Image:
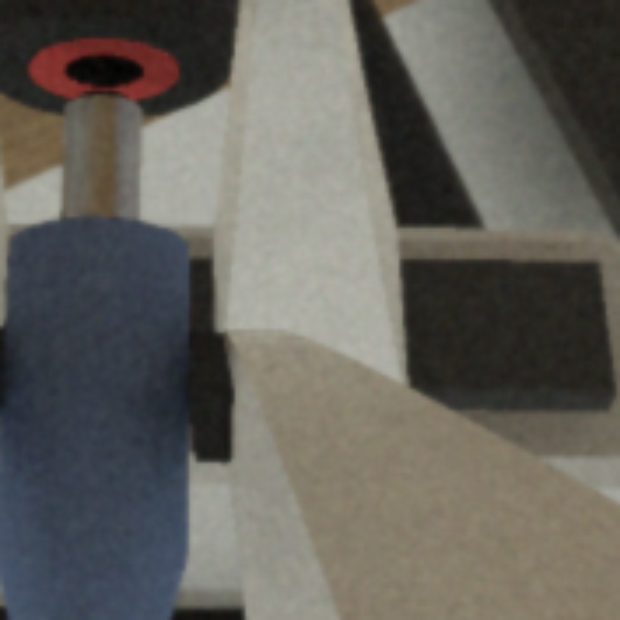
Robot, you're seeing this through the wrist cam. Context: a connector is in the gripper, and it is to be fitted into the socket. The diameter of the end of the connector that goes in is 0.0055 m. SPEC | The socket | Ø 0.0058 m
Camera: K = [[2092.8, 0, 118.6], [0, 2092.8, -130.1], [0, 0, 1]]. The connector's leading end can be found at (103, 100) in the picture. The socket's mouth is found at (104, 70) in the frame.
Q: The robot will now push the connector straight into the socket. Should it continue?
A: Yes. It's lined up and straight, so push it straight in.
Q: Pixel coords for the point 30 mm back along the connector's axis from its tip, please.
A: (91, 533)
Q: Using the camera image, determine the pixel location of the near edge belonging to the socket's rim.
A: (104, 53)
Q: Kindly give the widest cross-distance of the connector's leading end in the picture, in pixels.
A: 54 px
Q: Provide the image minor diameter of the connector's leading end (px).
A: 22 px
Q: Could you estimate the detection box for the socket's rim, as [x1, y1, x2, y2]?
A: [63, 53, 144, 87]
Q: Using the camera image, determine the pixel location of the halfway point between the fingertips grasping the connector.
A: (96, 363)
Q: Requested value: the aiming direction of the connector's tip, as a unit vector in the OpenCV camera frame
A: [0.02, -0.86, 0.50]
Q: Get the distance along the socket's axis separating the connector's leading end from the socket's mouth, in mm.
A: 2.3 mm
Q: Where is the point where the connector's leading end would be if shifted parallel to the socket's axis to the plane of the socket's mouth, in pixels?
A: (104, 70)
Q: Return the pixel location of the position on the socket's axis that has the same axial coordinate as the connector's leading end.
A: (103, 100)
